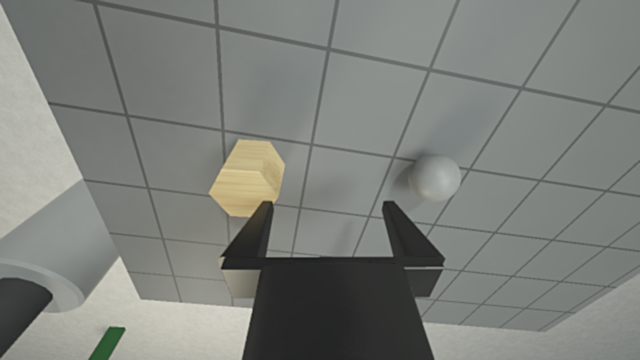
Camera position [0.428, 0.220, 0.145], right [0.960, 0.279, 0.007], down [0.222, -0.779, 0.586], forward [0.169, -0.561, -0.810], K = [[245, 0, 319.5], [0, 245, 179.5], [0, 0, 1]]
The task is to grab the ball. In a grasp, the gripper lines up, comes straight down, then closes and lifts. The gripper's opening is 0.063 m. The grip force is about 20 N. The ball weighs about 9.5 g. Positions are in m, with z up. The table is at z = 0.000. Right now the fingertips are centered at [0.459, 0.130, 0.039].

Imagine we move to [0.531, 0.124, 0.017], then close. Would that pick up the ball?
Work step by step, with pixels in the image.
Open fingertips: [376, 211] and [464, 211]
Their height above the table: 0.017 m
Way in: clear.
Between the pads: nothing. They close 0.008 m to the side of it.
Answer: No

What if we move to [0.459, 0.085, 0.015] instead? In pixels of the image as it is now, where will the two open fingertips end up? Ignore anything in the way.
[267, 227] and [350, 226]

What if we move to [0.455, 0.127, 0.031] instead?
[266, 198] and [370, 198]

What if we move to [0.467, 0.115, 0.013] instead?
[286, 199] and [376, 198]
